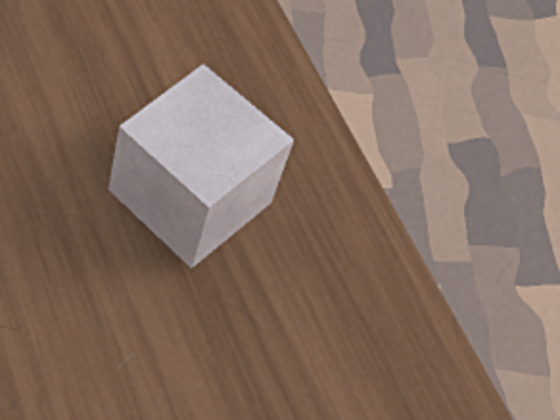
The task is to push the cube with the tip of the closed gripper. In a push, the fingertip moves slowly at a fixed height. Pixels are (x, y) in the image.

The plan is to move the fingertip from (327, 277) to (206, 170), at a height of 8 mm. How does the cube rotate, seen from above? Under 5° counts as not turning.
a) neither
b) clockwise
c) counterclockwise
c
